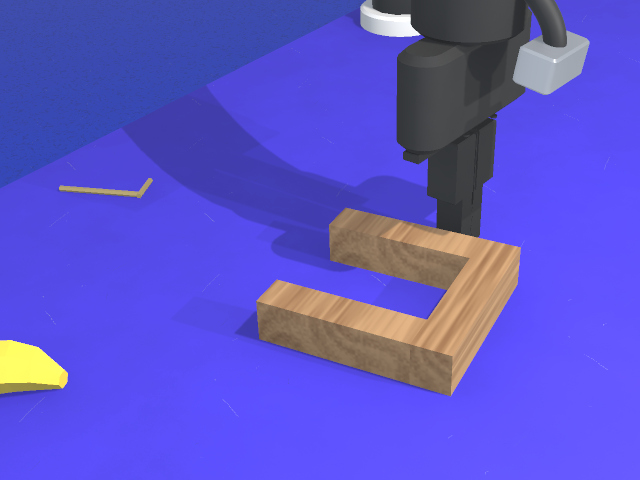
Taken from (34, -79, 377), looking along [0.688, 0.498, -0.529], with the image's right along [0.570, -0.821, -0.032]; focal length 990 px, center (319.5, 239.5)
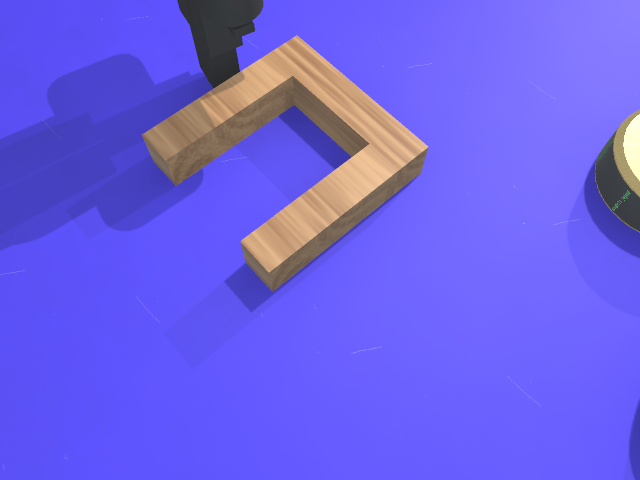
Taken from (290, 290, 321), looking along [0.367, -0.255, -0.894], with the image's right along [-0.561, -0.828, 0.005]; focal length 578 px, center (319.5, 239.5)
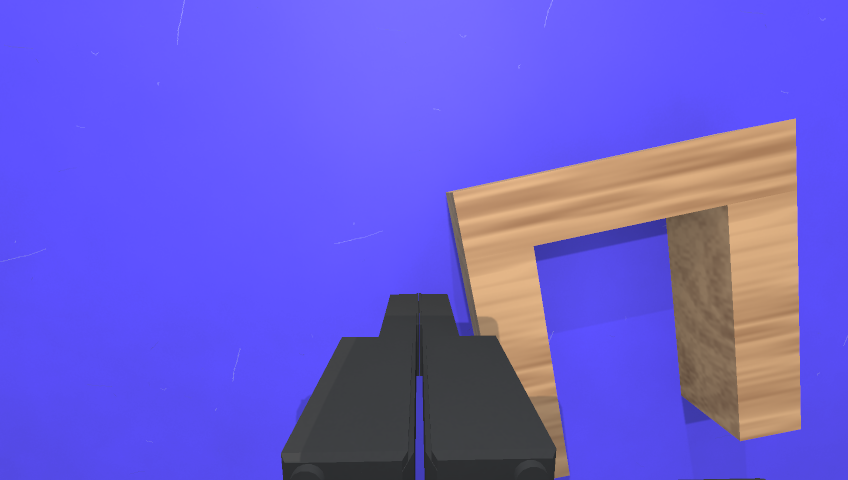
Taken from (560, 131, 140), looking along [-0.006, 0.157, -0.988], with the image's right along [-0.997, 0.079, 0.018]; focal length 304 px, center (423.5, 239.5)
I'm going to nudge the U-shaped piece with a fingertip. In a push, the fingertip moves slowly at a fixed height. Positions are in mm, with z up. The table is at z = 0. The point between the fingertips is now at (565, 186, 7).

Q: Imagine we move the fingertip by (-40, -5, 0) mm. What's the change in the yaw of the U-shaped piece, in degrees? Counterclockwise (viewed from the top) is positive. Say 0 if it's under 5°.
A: 0

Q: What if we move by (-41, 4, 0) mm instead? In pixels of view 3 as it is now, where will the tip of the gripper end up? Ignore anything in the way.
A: (508, 315)

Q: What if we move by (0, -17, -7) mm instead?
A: (416, 274)
